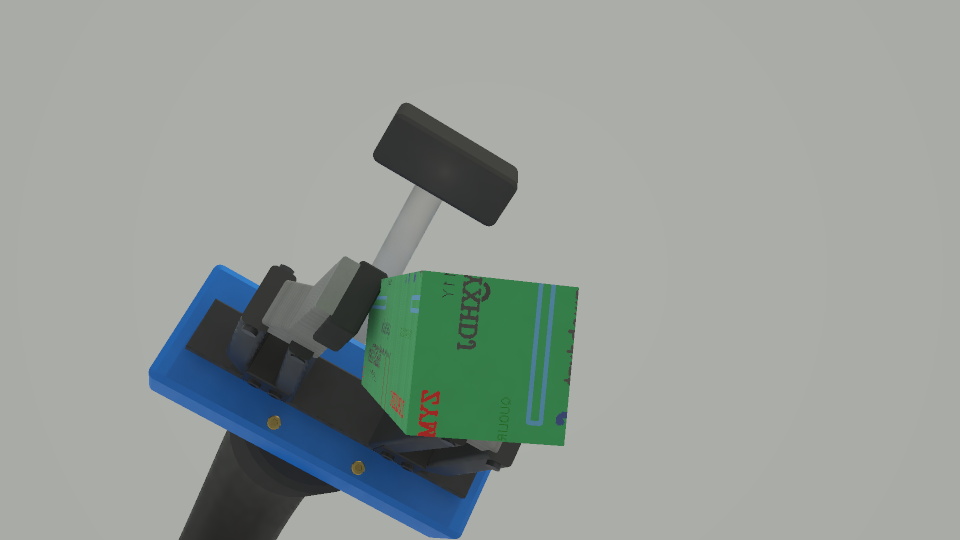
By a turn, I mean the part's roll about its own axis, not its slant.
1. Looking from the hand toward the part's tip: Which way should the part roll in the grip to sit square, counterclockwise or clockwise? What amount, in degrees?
counterclockwise, 24 degrees

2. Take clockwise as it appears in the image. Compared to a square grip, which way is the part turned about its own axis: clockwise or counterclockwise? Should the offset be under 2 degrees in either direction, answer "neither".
counterclockwise
